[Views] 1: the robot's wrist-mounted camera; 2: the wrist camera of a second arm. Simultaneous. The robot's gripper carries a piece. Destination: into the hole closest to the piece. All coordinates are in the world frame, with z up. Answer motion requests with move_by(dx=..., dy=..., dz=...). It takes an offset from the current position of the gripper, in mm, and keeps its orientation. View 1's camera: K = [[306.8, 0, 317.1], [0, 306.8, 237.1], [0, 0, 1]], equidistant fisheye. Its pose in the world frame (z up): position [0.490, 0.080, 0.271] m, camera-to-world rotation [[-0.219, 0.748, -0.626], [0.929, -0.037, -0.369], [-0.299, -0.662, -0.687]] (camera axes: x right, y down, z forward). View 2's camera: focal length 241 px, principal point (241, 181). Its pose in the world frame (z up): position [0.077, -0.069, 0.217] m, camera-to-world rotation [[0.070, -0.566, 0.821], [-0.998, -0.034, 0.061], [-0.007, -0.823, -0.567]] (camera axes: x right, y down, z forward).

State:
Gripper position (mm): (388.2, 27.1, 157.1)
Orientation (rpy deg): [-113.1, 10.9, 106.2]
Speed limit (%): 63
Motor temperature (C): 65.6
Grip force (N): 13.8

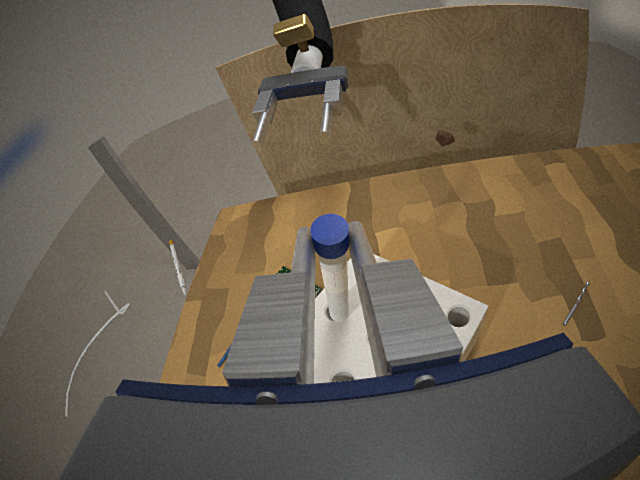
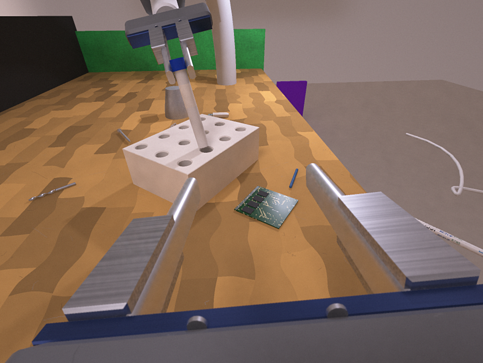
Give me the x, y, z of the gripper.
(388.2, 27.1, 157.1)
